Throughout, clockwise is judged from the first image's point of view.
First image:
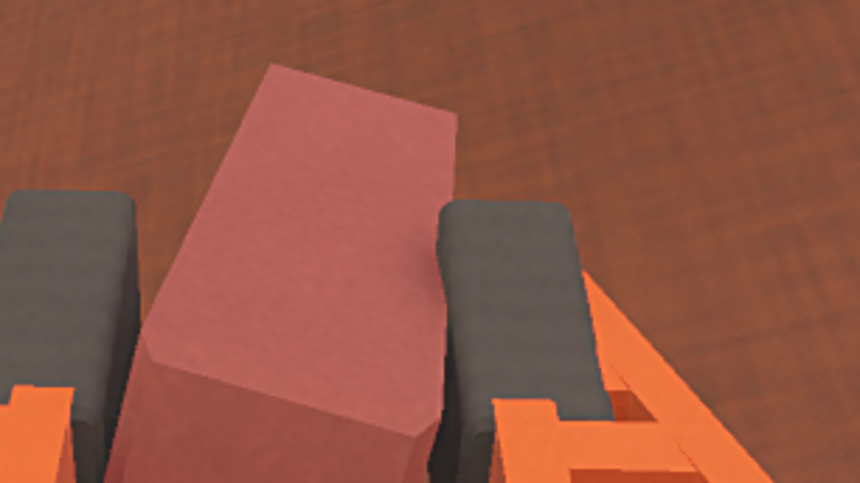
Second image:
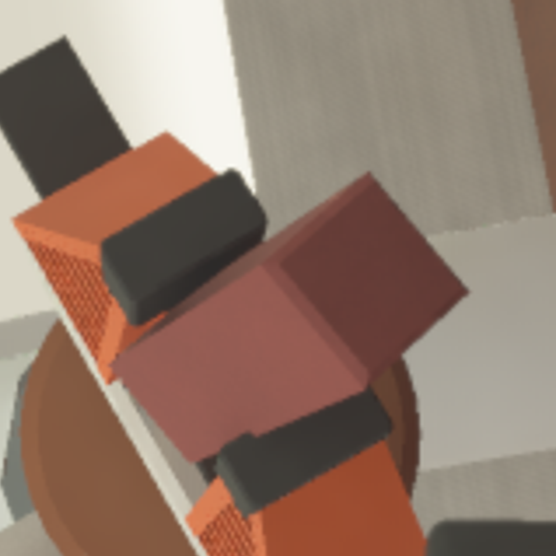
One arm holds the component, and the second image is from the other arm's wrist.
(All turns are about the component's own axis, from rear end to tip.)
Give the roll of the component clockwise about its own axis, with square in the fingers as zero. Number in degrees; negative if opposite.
+13
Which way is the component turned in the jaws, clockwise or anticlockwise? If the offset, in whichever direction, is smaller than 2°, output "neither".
Clockwise
